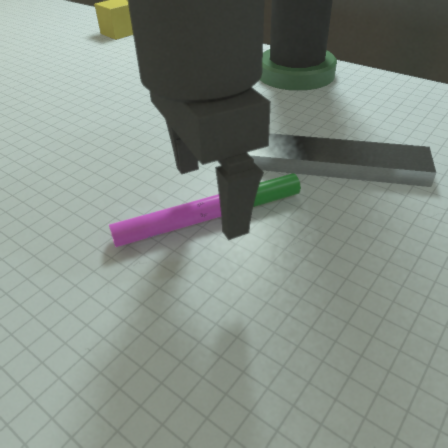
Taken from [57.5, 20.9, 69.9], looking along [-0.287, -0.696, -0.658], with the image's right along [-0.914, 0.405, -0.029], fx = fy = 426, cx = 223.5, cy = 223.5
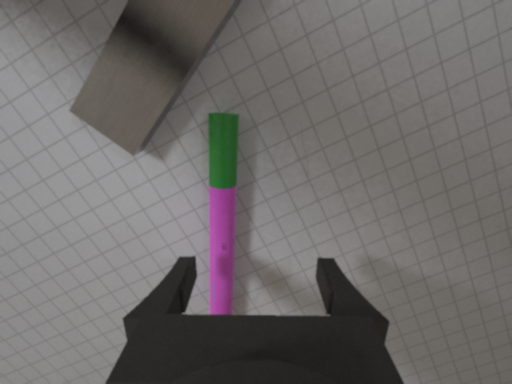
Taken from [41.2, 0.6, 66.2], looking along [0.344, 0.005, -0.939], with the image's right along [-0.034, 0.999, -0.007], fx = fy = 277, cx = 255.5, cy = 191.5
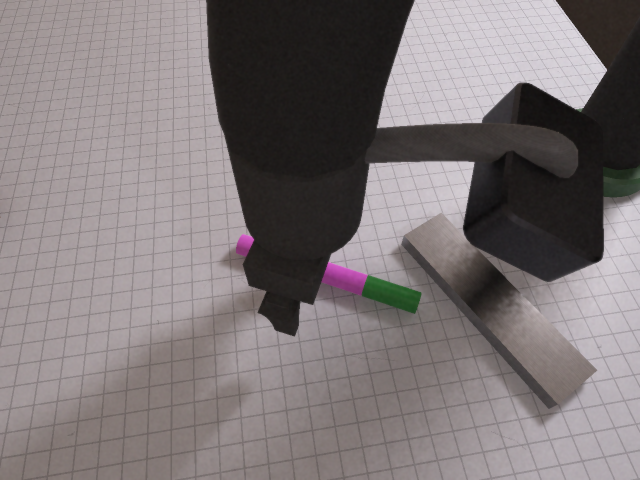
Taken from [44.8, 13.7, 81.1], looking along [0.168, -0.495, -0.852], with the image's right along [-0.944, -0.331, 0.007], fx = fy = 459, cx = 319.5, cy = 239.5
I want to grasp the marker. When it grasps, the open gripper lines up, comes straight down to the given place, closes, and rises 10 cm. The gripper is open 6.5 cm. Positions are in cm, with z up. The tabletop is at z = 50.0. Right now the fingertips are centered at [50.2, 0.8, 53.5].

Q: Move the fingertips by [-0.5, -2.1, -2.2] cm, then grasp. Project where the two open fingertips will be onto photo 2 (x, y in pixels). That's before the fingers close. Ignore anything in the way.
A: [169, 236] and [275, 237]

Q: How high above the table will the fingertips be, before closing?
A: 1.3 cm

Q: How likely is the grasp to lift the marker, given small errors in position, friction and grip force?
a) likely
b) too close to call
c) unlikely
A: b

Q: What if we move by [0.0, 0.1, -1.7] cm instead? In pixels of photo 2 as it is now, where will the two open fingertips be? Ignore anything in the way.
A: [203, 249] and [311, 250]

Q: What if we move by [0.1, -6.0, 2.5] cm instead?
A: [53, 297] and [195, 298]

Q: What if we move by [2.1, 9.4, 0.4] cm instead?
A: [365, 306] and [482, 308]

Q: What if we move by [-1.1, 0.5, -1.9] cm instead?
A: [211, 232] and [320, 233]
